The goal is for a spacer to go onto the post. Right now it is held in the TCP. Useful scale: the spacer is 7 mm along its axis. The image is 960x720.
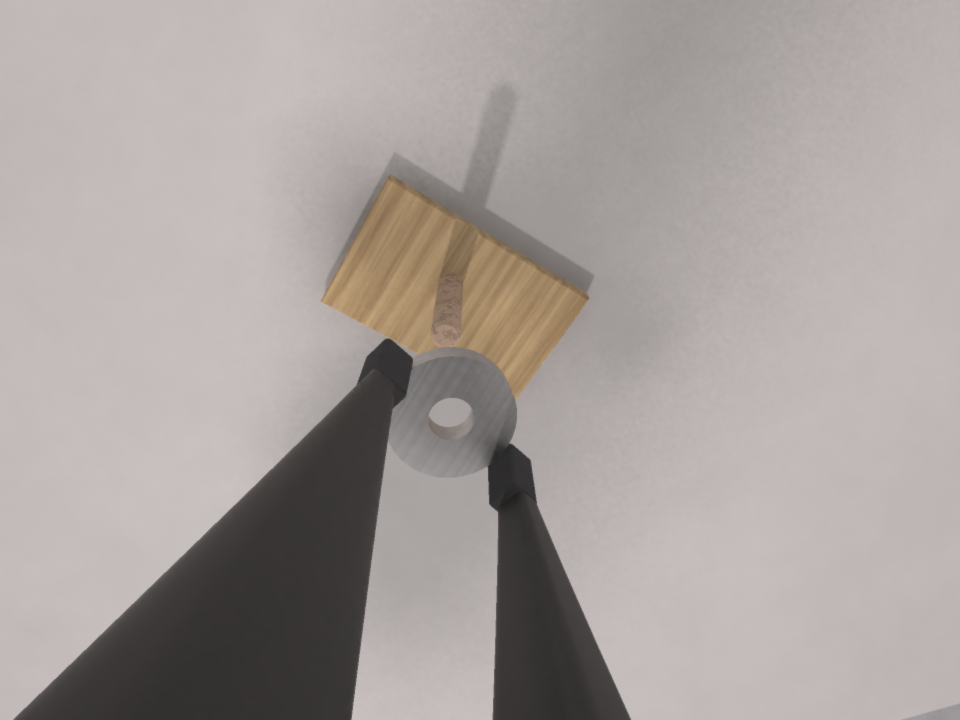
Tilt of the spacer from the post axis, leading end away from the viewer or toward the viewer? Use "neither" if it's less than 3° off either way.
away
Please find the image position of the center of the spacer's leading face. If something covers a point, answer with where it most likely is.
[449, 406]
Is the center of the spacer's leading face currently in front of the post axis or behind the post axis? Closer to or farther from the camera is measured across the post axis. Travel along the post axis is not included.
in front
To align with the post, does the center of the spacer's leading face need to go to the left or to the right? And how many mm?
left, 2 mm
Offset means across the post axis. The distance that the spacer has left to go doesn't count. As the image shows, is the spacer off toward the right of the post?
Yes
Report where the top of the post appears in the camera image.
[445, 335]
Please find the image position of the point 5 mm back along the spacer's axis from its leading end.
[450, 415]
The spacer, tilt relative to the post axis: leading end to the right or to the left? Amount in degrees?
left, 6°
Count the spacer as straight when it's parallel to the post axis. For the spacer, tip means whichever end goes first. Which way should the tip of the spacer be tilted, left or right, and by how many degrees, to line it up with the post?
Right, 6 degrees
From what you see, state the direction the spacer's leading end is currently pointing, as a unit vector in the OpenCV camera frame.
[-0.12, -0.33, 0.94]
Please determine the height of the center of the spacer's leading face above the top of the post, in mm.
48 mm
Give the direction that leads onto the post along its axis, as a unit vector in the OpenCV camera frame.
[-0.01, -0.42, 0.91]
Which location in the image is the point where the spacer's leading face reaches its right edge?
[511, 409]
